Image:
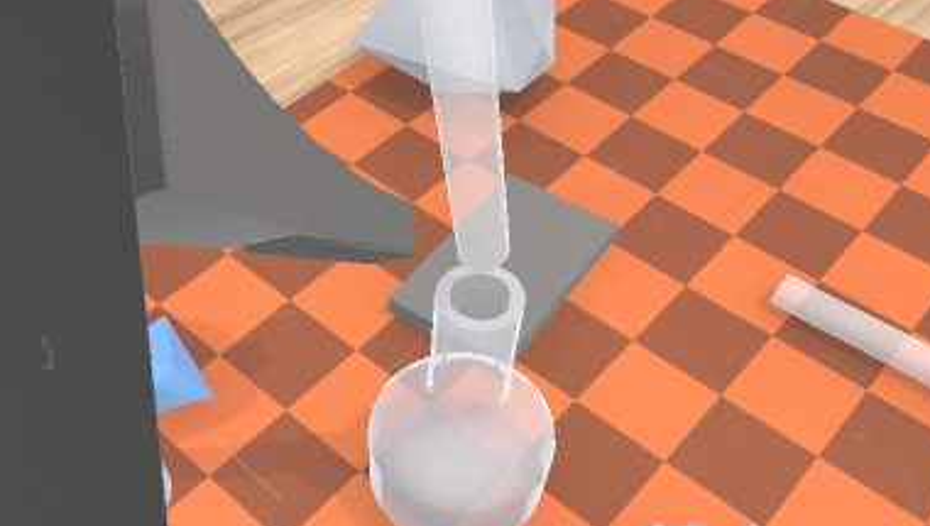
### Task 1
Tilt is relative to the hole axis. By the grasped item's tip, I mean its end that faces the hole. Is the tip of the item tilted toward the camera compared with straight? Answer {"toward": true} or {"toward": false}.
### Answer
{"toward": false}
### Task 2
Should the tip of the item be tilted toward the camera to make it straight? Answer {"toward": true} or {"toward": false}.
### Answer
{"toward": true}
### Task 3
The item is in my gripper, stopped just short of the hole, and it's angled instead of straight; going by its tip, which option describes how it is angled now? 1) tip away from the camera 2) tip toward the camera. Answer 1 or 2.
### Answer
1
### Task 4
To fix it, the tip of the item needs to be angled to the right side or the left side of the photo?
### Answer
It needs to be angled to the left side.
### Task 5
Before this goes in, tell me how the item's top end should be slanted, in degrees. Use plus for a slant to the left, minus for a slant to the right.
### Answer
-9°
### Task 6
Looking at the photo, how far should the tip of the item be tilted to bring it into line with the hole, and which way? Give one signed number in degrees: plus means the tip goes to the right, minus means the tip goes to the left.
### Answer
-9°
